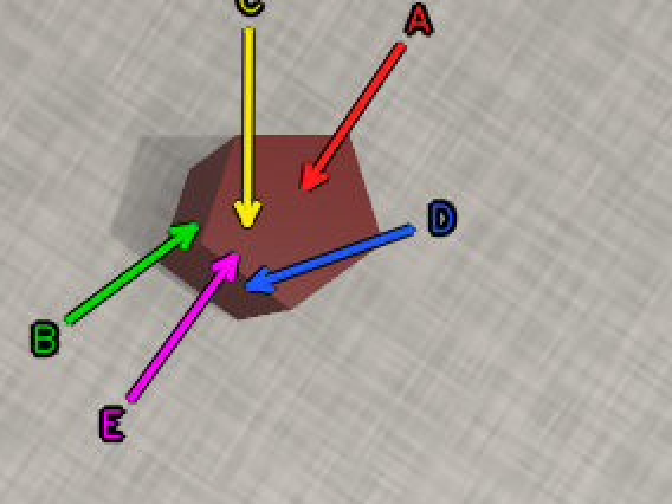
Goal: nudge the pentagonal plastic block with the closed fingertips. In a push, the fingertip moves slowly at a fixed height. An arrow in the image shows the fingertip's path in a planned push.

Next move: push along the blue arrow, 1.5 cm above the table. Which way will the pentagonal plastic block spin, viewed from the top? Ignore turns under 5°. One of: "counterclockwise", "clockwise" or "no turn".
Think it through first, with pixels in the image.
The push goes from [410, 229] to [250, 286].
In the image, it goes mostly left.
The center of mass is at [263, 226]. Projected to the push's height, it's at [257, 228].
The push's line passes below the center of mass.
Pushing left, below the center of mass, turns it clockwise.
Answer: clockwise
